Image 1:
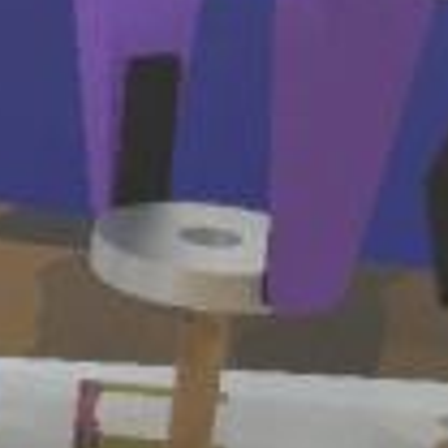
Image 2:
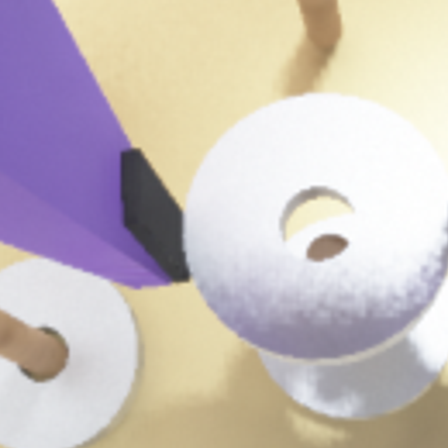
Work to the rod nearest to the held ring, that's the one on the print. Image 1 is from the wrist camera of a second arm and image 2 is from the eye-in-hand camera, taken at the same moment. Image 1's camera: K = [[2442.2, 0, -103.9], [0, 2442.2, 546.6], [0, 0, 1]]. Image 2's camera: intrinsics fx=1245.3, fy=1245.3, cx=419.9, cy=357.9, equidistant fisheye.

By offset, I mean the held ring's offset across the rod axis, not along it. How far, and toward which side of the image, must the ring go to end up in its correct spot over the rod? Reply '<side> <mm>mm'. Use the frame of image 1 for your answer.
right 0.8mm
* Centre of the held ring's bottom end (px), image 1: (205, 274)
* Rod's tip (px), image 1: (205, 316)
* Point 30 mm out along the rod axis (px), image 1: (234, 102)
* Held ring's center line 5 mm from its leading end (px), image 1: (210, 239)
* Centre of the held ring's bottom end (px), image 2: (322, 234)
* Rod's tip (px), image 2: (329, 256)
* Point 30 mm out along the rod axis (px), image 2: (301, 186)
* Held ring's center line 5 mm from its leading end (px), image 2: (318, 224)
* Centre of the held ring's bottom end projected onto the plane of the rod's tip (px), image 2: (327, 247)
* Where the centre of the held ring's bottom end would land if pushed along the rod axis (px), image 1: (199, 317)
